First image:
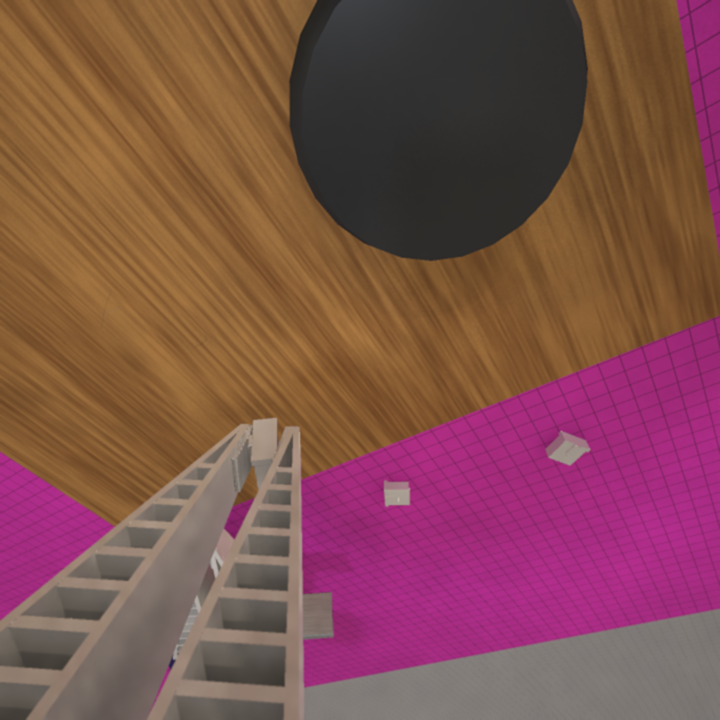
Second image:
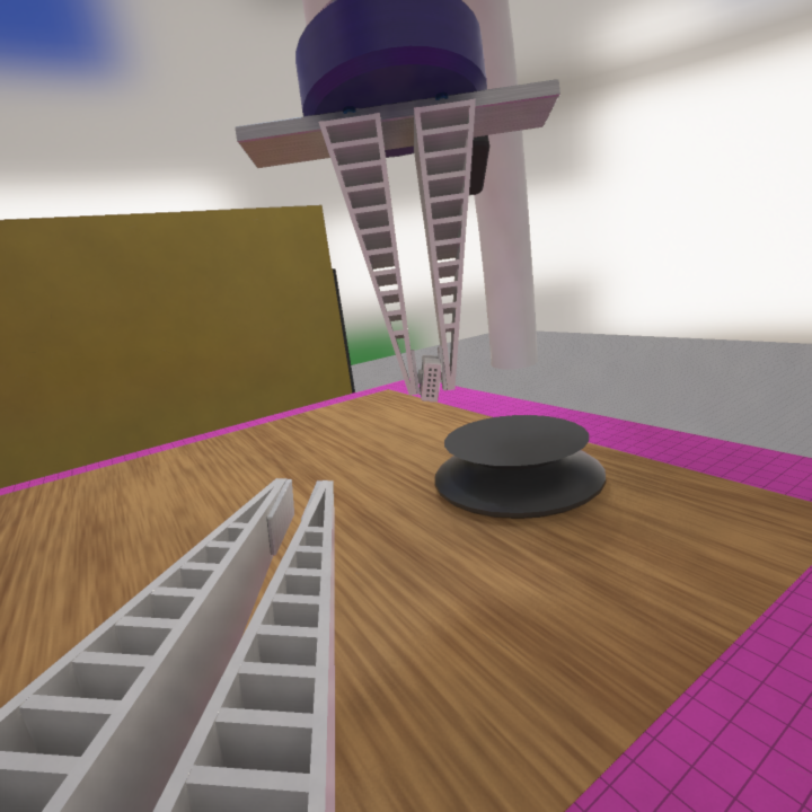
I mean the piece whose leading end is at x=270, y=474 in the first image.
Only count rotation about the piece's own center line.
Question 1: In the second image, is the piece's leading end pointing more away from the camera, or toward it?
toward
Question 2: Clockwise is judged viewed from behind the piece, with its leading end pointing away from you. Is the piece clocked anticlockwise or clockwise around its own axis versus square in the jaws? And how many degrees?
anticlockwise, 13°
